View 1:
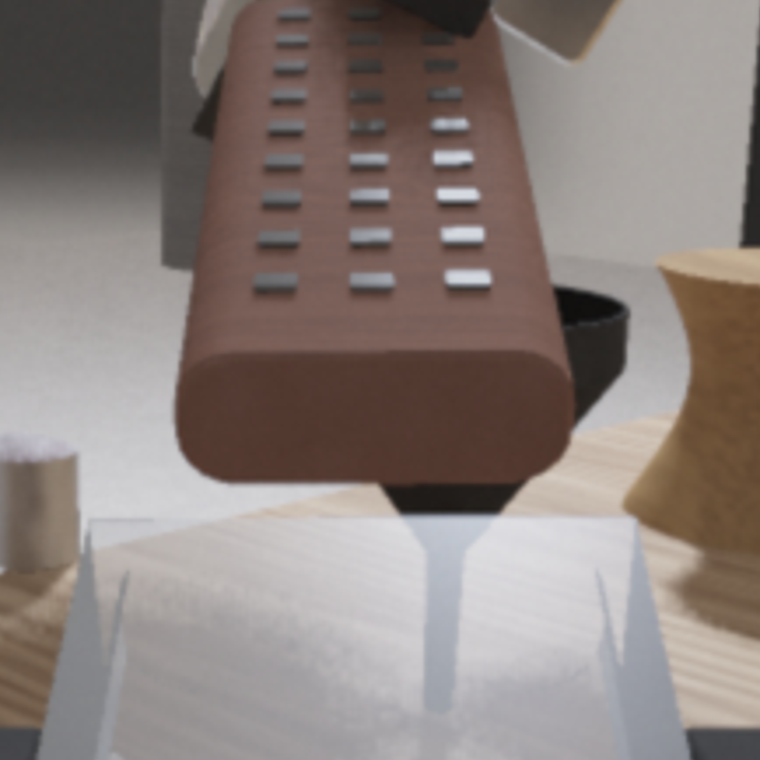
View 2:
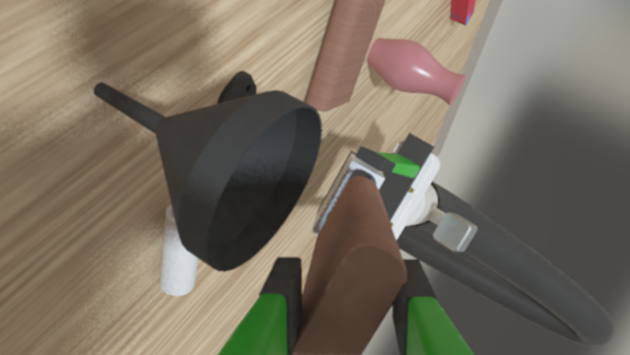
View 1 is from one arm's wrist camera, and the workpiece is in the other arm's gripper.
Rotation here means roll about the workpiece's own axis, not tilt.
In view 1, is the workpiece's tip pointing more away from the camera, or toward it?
Toward

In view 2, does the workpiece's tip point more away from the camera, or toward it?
Away

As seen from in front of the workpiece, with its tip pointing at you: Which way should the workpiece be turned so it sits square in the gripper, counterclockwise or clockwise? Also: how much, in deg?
29° clockwise

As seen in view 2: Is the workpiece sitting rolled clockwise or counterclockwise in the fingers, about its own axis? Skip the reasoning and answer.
Clockwise
